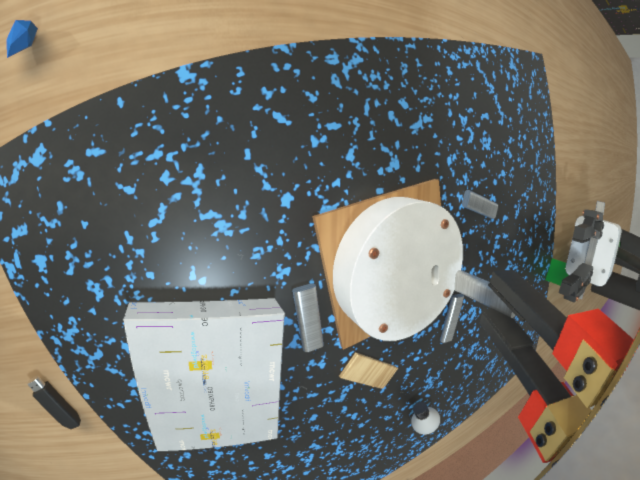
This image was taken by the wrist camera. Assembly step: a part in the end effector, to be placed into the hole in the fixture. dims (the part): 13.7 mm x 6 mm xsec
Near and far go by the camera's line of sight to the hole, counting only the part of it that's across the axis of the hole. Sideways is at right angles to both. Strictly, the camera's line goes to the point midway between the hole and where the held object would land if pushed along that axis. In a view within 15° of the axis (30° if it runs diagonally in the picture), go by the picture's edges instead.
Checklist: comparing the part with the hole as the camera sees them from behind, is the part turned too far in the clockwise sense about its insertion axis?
Yes

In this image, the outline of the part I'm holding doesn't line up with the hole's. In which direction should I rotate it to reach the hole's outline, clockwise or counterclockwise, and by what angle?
Counterclockwise, 7°.

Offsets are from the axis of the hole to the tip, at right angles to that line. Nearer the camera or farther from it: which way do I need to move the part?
Nearer the camera.

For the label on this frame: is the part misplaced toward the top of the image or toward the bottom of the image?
Top
